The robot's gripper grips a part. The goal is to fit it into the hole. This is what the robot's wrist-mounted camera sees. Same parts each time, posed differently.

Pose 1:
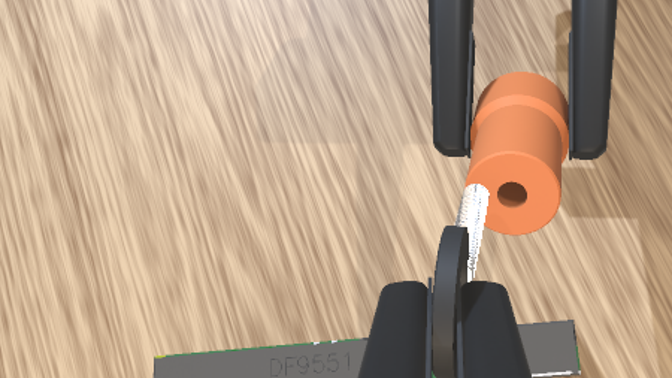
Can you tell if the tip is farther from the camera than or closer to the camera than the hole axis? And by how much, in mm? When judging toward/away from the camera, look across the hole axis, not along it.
Farther, 0.8 mm
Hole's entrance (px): (512, 195)

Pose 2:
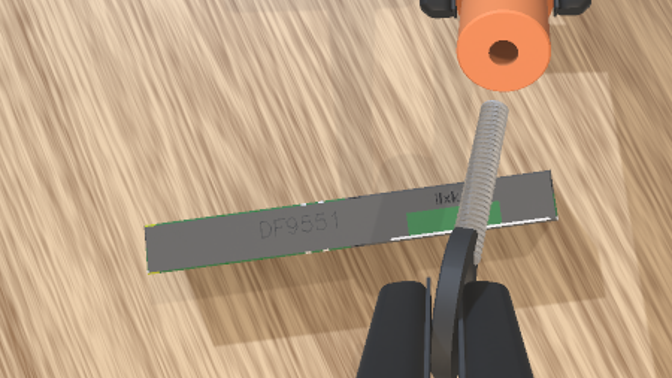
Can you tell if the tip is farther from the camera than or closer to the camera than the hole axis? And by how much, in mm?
Farther, 0.8 mm
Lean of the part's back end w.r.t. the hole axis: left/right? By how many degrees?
Left, 8°
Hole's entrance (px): (503, 53)
